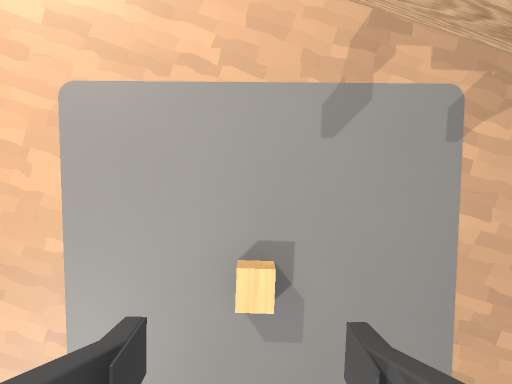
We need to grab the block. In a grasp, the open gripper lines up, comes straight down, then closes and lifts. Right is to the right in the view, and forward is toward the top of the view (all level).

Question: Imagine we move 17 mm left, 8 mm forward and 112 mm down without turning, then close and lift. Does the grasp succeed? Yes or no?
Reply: No

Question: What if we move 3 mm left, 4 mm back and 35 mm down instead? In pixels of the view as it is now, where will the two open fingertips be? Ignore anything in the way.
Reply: (163, 313) and (318, 316)

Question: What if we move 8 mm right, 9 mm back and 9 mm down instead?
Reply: (176, 357) and (360, 361)

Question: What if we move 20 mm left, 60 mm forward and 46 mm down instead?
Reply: (130, 172) and (279, 176)

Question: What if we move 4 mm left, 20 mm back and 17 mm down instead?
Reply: (150, 372) and (322, 376)

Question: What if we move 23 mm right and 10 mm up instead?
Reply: (207, 361) and (423, 366)

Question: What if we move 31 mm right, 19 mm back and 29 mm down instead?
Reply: (237, 352) and (396, 356)
